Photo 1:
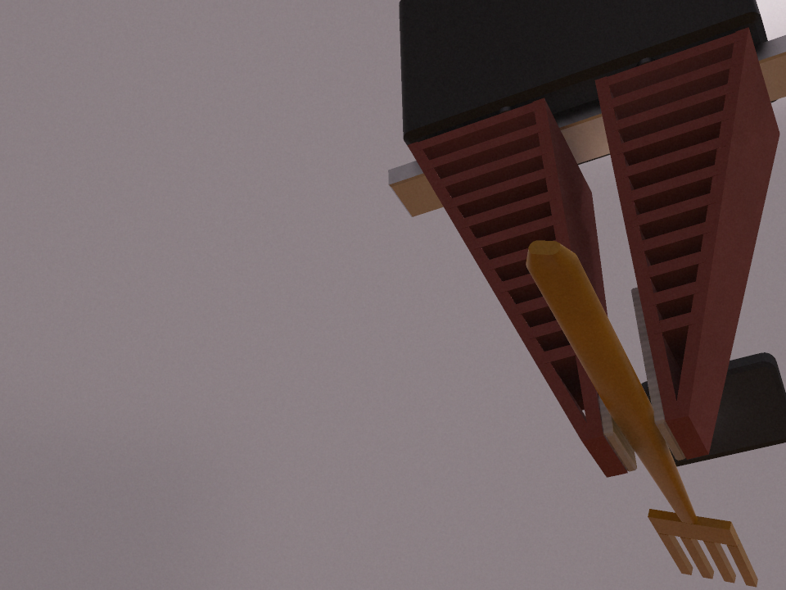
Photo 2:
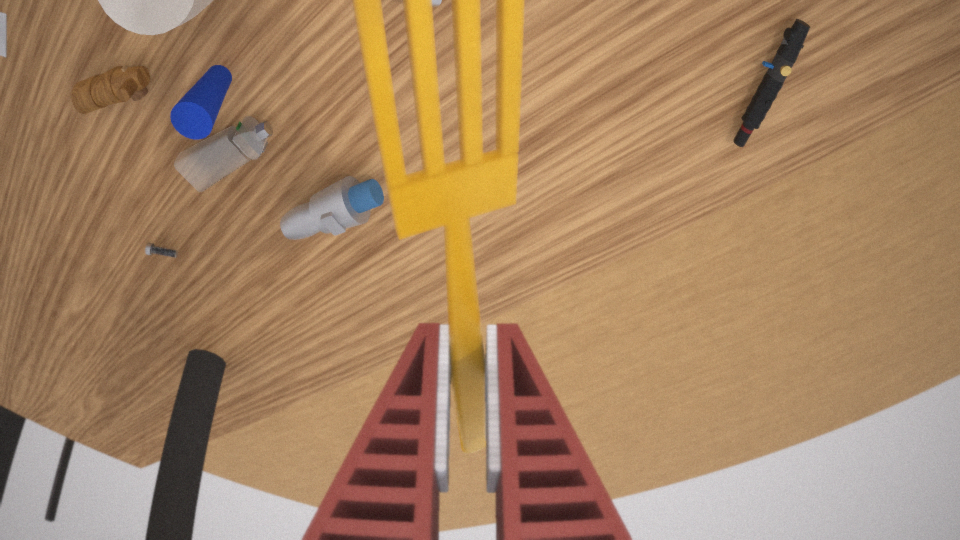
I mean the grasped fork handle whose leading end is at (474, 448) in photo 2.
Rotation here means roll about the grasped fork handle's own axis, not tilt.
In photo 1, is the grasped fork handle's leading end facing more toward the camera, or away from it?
Toward

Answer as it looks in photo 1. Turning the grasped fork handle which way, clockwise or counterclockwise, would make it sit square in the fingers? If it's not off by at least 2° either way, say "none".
Counterclockwise
